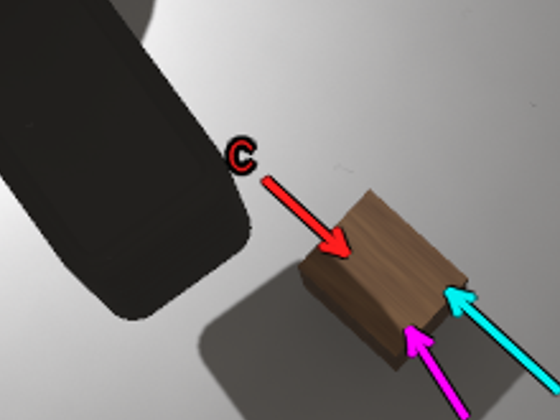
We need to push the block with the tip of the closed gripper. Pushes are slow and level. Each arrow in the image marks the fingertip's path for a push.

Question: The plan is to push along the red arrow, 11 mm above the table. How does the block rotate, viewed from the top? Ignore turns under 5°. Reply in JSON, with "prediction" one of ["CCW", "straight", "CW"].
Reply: {"prediction": "straight"}
